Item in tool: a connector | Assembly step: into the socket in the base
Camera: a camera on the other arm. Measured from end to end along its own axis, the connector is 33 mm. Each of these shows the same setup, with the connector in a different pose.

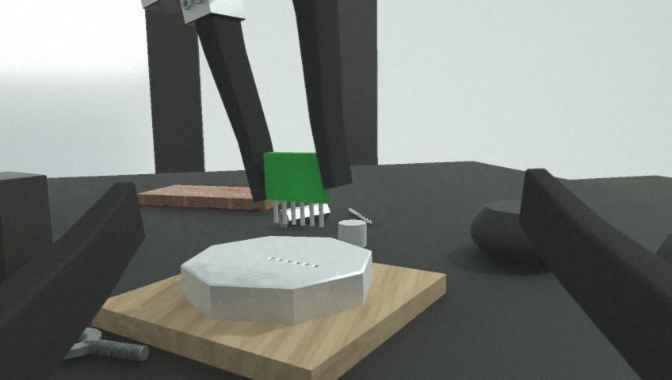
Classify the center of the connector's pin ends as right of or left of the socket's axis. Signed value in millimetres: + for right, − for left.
3

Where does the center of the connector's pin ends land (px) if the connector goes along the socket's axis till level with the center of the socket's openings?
[299, 261]

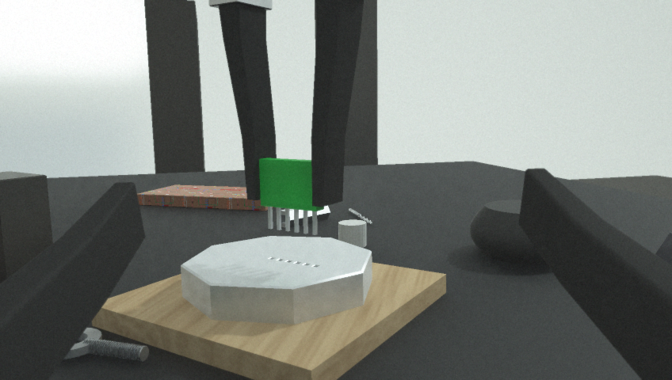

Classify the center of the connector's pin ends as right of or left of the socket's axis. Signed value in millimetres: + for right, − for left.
0

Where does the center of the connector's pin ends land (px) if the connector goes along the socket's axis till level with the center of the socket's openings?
[293, 261]

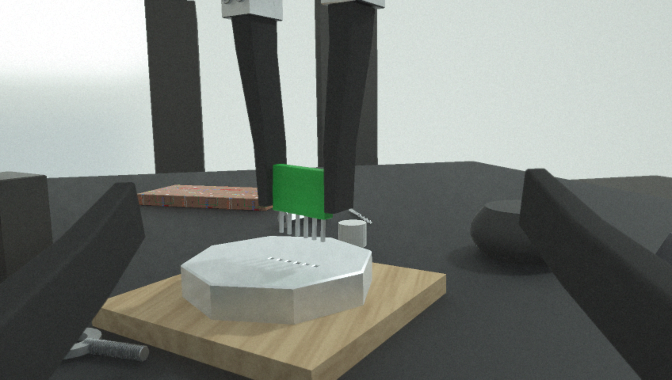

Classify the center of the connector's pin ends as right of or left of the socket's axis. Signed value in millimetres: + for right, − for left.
4

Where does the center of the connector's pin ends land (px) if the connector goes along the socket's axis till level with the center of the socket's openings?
[302, 258]

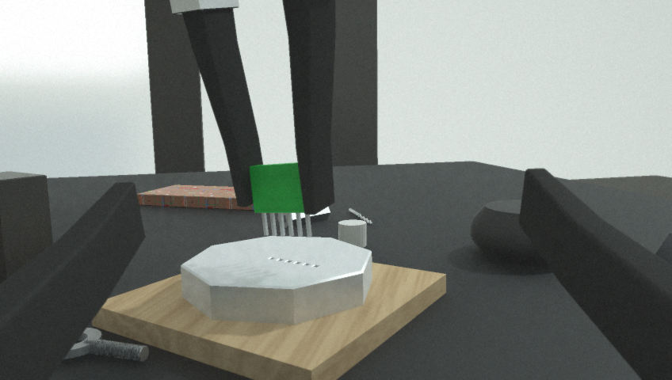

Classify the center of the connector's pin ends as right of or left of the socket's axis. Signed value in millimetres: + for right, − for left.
-2

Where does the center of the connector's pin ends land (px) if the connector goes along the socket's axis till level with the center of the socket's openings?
[288, 262]

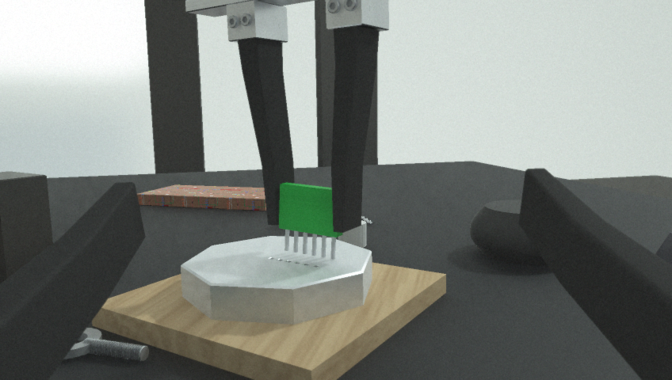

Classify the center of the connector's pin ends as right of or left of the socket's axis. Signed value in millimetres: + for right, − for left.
8

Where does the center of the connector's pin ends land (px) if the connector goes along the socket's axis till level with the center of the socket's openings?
[309, 256]

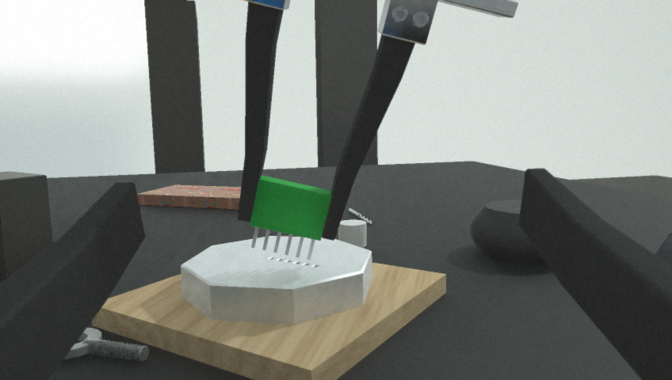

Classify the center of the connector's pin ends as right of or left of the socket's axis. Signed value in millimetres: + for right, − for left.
-5

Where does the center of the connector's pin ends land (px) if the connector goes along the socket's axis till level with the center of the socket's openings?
[281, 266]

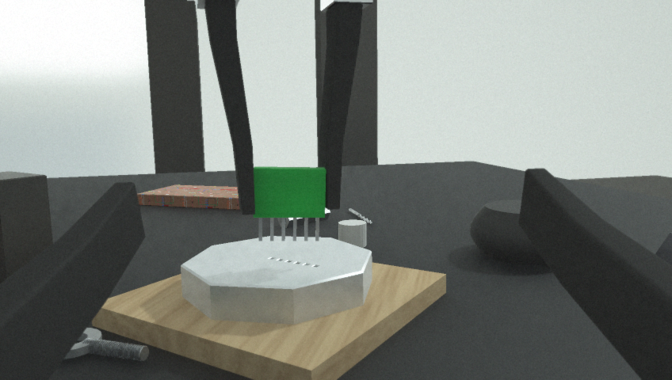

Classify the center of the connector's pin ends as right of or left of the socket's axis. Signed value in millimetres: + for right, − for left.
-2

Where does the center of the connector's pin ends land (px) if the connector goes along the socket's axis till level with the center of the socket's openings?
[289, 265]

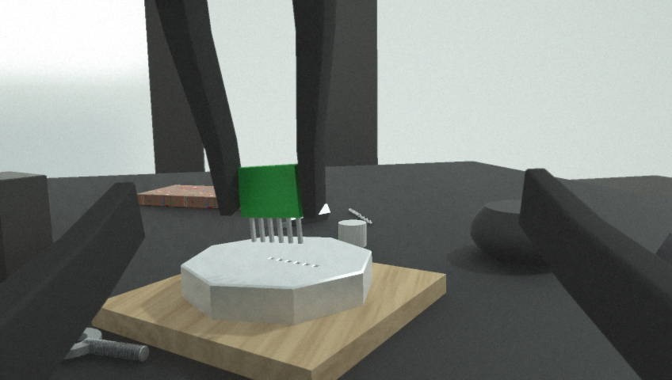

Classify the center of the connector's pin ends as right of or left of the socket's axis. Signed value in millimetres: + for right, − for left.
-7

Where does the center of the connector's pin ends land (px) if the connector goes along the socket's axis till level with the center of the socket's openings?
[277, 273]
